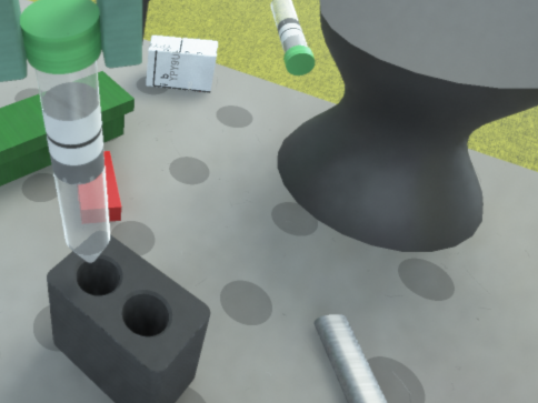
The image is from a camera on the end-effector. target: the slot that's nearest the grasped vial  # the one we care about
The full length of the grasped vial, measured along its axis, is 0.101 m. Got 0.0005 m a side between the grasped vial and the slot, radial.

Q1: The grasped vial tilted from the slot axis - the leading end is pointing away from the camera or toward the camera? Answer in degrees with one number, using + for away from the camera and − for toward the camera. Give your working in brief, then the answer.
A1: Leading end at (90,257)
50 mm back along its center line: (78,165)
If it were straight, that would be at (88,156)
The difference has a component of 7.9 px toward the camera
At about 2.34 px/mm, that's 7.9 / 2.34 = 3.4 mm
Its back end leans asin(3.4 / 50) = 4° that way, so its leading end points away from the camera
Final answer: 4

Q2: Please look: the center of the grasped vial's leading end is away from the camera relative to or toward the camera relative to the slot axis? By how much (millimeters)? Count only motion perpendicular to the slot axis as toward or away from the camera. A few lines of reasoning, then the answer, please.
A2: Leading end at (90,257), slot at (97,274)
Gap along the axis ≈ 9.6 mm
Pushed straight in, it lands at (90,273)
Its miss has a component of 1.1 px away from the camera
Scale that way ≈ 2.32 px/mm
Offset = 1.1 / 2.32 = 0.5 mm
Final answer: away, 0.5 mm
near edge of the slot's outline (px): (98,294)
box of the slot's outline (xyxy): [76, 256, 119, 294]
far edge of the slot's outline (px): (97,256)
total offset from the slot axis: 2.7 mm
